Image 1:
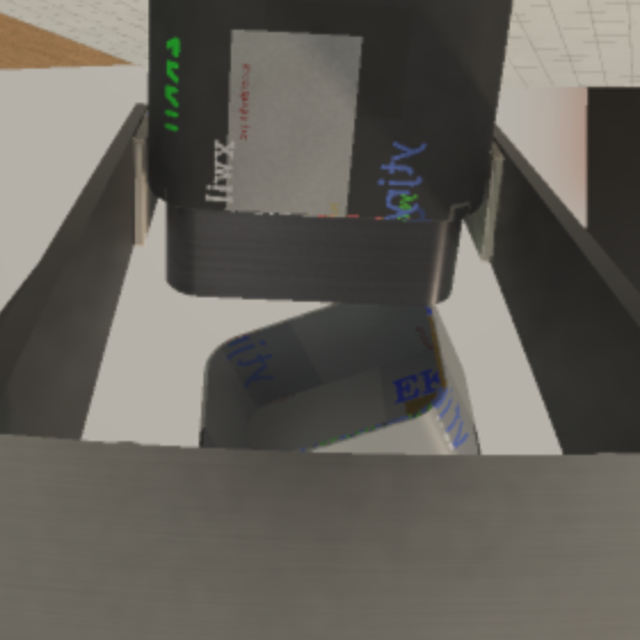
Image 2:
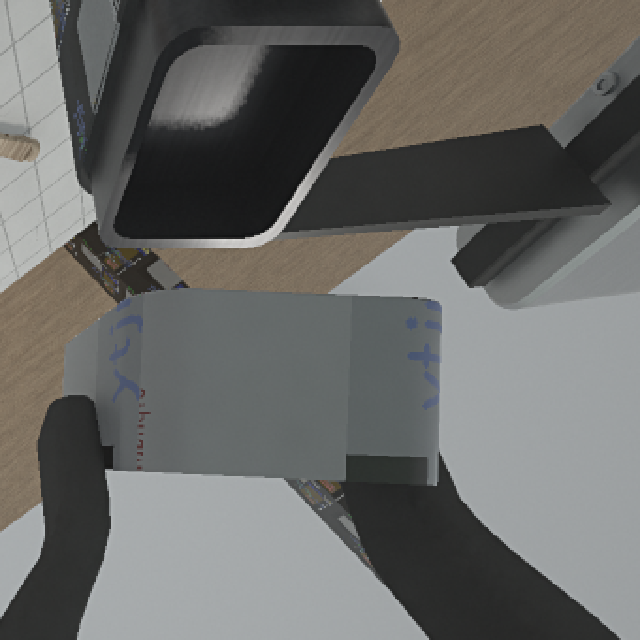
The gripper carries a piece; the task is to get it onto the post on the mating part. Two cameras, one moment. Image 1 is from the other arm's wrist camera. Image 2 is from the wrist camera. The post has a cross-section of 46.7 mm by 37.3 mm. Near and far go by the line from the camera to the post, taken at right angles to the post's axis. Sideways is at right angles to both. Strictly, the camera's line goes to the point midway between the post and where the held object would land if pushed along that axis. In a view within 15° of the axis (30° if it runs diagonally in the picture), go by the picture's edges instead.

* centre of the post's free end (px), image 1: (308, 239)
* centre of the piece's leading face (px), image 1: (316, 373)
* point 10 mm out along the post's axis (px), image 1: (304, 287)
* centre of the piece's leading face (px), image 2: (217, 329)
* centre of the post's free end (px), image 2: (227, 156)
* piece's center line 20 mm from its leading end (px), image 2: (212, 453)
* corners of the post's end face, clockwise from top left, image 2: (168, 26), (417, 26), (270, 248), (93, 248)
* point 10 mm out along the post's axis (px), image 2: (240, 196)
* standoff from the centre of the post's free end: 36 mm
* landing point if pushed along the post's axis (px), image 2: (177, 173)
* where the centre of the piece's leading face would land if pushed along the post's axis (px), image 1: (328, 217)

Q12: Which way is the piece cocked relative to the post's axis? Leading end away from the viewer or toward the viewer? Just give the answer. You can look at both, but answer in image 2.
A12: toward

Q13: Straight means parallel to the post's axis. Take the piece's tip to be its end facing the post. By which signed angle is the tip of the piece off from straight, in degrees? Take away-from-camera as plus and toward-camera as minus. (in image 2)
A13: -21°

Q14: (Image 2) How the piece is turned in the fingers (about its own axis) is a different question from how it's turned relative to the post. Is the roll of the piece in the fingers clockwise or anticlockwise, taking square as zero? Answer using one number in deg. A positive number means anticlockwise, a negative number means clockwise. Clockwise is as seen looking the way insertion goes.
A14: 1

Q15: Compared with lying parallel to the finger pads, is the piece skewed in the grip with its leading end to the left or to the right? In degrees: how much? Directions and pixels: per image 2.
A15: right, 3°

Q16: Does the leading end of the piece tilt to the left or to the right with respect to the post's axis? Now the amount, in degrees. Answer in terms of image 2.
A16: right, 15°
